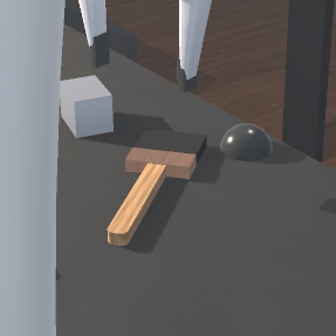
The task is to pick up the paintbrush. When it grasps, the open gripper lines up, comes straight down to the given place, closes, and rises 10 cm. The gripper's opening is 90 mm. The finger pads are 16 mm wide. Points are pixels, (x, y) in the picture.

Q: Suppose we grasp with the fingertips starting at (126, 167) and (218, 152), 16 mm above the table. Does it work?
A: No.
